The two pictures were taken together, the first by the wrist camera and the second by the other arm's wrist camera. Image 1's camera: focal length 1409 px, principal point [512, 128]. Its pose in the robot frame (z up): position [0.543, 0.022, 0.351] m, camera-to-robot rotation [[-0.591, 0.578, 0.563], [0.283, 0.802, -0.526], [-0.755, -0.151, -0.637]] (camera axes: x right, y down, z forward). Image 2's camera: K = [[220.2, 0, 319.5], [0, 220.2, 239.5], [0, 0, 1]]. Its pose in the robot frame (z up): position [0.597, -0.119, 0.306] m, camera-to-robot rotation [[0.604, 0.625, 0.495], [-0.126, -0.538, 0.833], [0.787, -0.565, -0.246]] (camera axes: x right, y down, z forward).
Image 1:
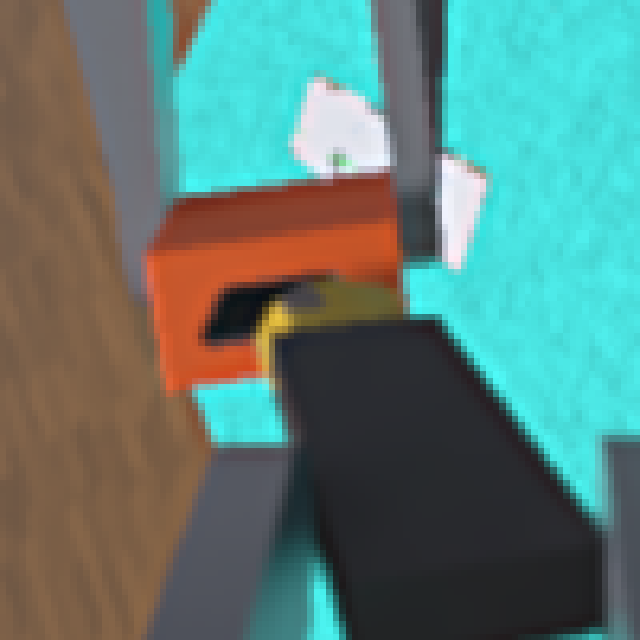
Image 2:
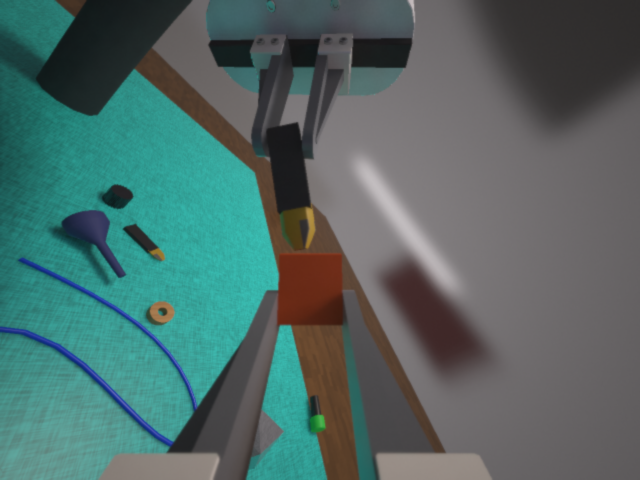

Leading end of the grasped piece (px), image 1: [323, 289]
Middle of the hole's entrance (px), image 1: [282, 307]
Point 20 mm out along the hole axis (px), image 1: [273, 376]
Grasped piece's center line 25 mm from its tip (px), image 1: [371, 383]
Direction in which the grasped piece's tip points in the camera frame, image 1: [-0.28, -0.20, 0.94]
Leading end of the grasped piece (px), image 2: [300, 249]
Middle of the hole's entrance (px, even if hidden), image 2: [311, 255]
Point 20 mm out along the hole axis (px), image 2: [311, 211]
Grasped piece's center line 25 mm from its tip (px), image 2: [293, 195]
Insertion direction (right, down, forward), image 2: [0.00, 0.98, -0.19]
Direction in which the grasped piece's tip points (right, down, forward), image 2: [0.16, 0.96, -0.24]
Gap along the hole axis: 2.5 mm
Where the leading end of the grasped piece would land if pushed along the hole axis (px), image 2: [300, 255]
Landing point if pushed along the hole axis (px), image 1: [323, 282]
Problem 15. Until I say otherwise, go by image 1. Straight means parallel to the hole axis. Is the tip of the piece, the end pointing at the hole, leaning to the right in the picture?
No
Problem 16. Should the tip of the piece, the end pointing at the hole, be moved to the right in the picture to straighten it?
Yes
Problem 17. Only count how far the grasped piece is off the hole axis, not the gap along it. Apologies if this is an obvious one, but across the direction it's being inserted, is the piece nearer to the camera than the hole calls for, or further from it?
nearer
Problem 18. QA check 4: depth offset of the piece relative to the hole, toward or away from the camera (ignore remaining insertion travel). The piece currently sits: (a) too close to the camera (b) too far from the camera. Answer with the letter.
a
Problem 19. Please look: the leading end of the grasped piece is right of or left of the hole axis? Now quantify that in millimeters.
3.8 mm right
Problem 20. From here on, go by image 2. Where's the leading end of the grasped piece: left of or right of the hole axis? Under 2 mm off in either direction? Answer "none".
Left
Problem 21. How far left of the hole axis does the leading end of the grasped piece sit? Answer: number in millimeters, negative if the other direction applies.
4.5
